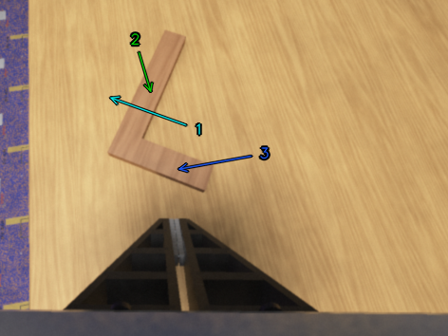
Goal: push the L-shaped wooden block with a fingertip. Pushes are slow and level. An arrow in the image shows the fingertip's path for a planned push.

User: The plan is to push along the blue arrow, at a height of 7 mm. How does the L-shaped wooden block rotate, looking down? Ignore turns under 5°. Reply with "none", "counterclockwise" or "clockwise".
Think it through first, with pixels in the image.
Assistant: The push goes from [251, 156] to [179, 169].
In the image, it goes mostly left.
The center of mass is at [156, 114].
The push's line passes below the center of mass.
Pushing left, below the center of mass, turns it clockwise.
Answer: clockwise
